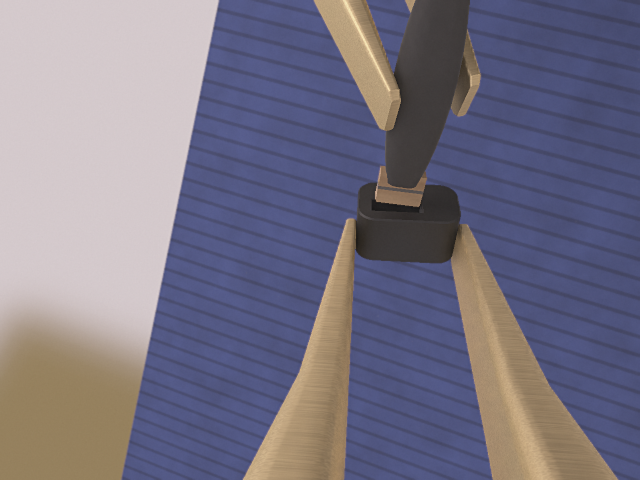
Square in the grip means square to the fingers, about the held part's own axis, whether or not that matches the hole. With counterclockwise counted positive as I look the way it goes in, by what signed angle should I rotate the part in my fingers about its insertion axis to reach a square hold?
17.6°
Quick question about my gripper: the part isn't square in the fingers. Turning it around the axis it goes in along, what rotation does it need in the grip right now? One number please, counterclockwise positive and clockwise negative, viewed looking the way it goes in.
17.6°
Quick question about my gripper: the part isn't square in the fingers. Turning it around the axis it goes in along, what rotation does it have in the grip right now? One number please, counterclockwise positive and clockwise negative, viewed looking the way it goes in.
-17.6°
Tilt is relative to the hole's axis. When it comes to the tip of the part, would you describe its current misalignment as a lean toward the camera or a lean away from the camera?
Toward
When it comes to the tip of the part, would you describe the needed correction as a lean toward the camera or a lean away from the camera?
Away
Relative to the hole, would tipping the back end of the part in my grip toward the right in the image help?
No
